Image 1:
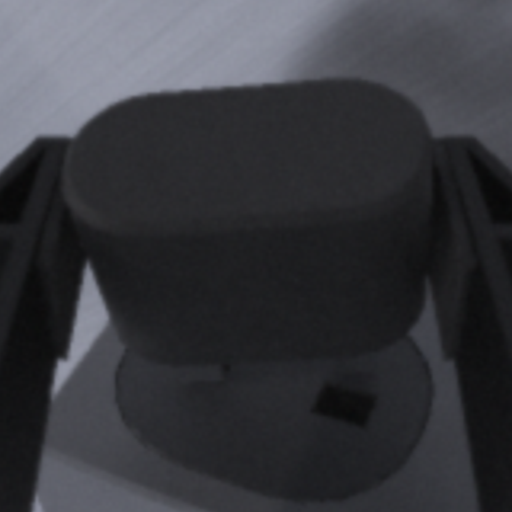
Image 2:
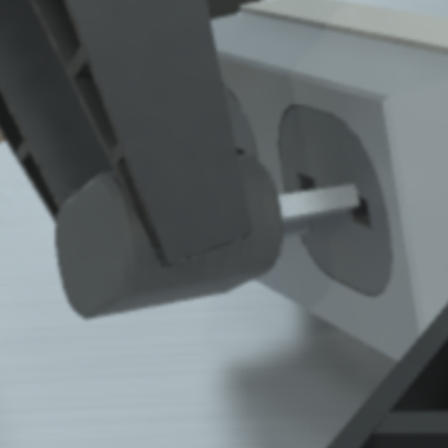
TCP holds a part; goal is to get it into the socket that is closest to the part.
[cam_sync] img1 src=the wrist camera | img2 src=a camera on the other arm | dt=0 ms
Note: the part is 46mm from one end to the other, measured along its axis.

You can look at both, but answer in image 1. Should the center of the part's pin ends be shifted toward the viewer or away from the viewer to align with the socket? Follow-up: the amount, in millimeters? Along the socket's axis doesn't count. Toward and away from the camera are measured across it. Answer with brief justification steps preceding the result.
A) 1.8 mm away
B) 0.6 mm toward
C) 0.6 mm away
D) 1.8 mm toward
Image 1: tip at (278, 367), socket at (273, 382)
Image 2: tip at (327, 210), socket at (332, 199)
Let g be the gap along the axis, d the offset away from image 1's camera, and s the offset to the right in image 1
s ≈ 0.9 mm
In image 1 it looks 2.2 mm out along the axis: 0.61 g + 0.79 d = 2.2
In image 2 it looks 1.5 mm out along the axis: 0.92 g - 0.04 d + 0.39 s = 1.5
Solving: g = 1.3 mm, d = 1.8 mm
Final answer: D
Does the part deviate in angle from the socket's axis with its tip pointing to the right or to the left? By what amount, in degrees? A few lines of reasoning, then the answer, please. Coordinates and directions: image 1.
Tip at (278, 367)
30 mm back along its center line: (258, 239)
If it were straight, that would be at (275, 216)
The difference has a component of 17.3 px to the left
At about 8.18 px/mm, that's 17.3 / 8.18 = 2.1 mm
Its back end leans asin(2.1 / 30) = 4° that way, so its tip points to the right
Final answer: Right, 4°
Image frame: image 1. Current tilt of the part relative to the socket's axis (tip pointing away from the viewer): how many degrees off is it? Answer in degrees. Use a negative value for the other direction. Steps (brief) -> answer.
Tip at (278, 367)
30 mm back along its center line: (258, 239)
If it were straight, that would be at (275, 216)
The difference has a component of 21.0 px toward the viewer
At about 5.59 px/mm, that's 21.0 / 5.59 = 3.8 mm
Its back end leans asin(3.8 / 30) = 7° that way, so its tip points away from the viewer
Final answer: 7
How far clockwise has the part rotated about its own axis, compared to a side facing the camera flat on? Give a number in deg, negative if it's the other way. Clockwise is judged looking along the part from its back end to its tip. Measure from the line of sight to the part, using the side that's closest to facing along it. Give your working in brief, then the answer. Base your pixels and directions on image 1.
Across its tip, its midline runs from (181, 372) to (377, 359)
Square to the camera, that would run from (181, 381) to (375, 350)
So it's rolled about 6° clockwise
Final answer: 6
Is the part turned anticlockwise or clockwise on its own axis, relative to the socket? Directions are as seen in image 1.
Anticlockwise
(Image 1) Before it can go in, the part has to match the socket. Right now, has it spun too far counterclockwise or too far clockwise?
counterclockwise
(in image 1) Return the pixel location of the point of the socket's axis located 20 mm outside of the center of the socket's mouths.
(270, 289)
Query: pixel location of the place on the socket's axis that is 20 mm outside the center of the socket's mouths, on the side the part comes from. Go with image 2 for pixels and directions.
(236, 229)
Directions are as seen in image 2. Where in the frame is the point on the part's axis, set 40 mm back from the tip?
(124, 243)
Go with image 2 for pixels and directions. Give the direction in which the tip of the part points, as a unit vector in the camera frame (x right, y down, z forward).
[0.80, -0.11, 0.59]
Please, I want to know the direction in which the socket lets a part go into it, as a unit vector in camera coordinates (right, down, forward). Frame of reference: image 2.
[0.80, -0.25, 0.55]
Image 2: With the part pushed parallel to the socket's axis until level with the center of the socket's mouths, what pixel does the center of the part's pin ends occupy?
(333, 208)
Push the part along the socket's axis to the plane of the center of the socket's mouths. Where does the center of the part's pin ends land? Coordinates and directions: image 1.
(279, 372)
